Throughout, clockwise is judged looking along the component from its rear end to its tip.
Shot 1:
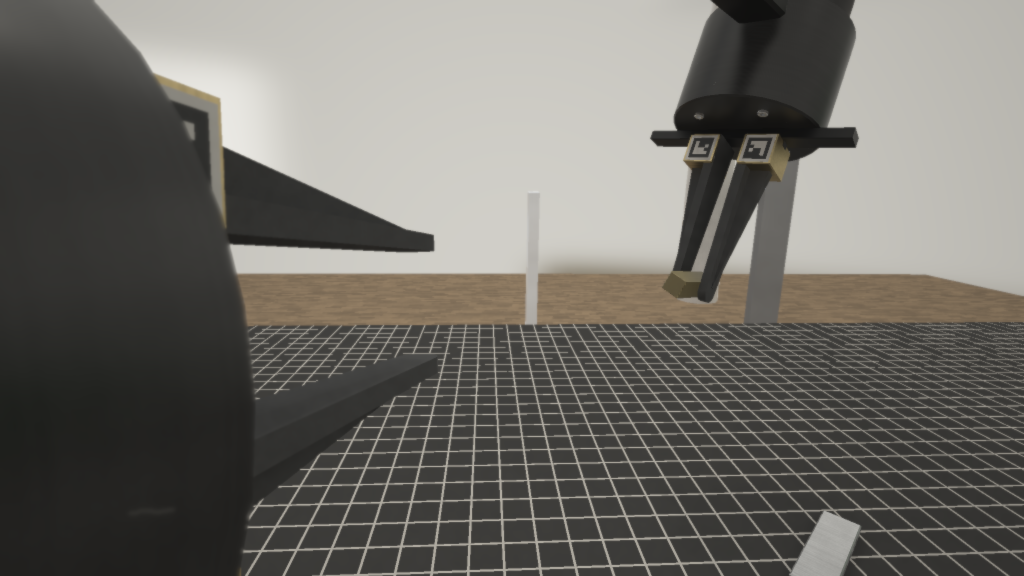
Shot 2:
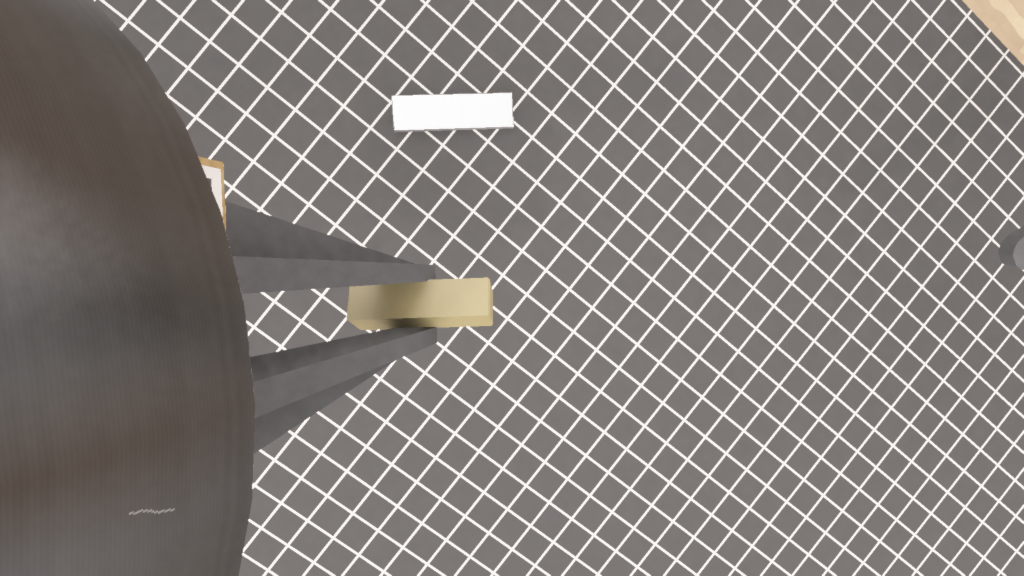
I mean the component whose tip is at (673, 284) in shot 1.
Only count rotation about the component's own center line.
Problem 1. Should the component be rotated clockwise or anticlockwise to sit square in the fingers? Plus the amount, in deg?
22° clockwise
